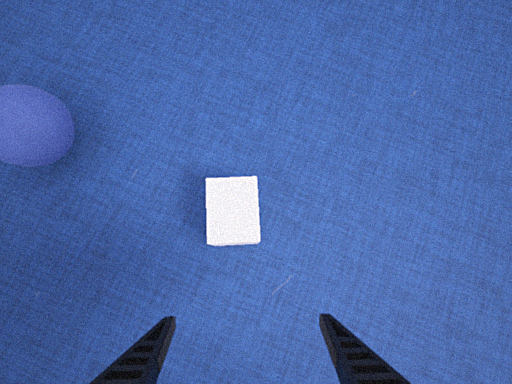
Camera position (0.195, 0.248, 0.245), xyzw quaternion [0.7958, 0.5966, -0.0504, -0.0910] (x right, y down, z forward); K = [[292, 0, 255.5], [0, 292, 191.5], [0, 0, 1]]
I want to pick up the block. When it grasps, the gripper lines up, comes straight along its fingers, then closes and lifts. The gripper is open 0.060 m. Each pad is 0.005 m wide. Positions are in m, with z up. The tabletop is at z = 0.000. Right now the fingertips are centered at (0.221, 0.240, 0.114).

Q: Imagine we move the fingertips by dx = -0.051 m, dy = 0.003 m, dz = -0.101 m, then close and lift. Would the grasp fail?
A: No.

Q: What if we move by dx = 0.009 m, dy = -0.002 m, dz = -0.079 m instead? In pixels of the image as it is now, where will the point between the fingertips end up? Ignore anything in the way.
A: (249, 307)

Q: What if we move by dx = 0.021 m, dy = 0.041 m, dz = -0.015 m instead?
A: (343, 332)
